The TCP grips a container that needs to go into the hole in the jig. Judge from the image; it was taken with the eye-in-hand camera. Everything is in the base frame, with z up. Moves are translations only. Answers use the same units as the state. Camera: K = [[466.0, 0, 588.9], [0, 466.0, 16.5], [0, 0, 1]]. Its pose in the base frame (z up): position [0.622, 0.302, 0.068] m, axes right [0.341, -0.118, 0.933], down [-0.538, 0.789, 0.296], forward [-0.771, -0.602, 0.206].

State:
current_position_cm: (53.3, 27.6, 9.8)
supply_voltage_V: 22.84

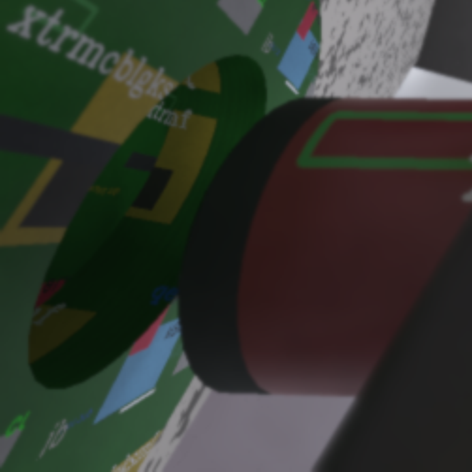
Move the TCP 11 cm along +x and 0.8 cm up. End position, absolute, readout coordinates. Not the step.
(64.3, 27.6, 10.6)

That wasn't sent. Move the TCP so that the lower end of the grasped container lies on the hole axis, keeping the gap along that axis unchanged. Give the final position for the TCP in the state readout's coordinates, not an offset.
(53.0, 27.4, 9.8)
